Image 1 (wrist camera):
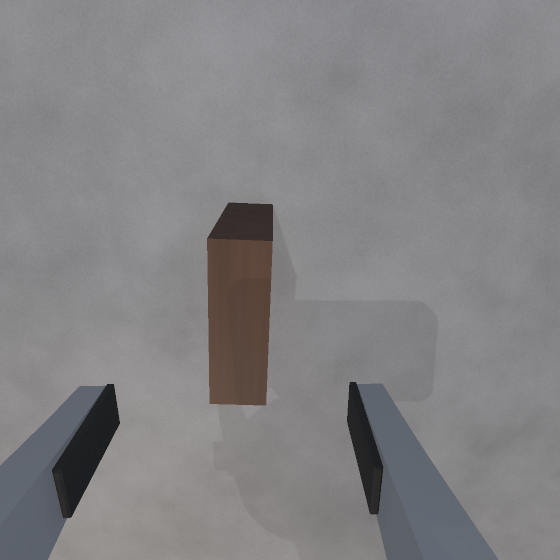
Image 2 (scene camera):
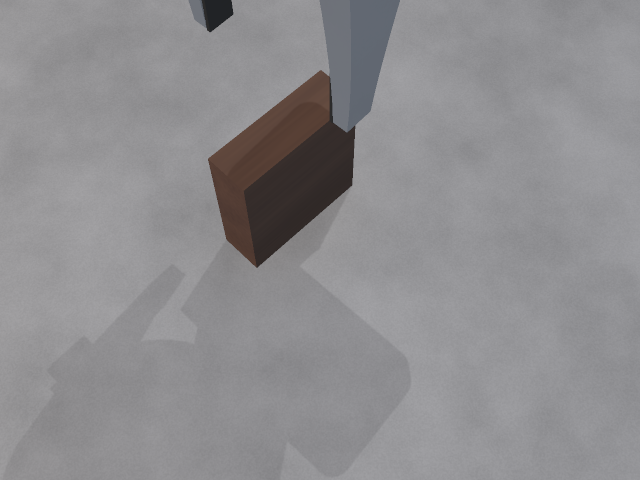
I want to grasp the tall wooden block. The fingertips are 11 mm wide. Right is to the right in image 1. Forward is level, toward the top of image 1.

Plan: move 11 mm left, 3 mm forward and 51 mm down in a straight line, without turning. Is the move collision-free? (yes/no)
yes
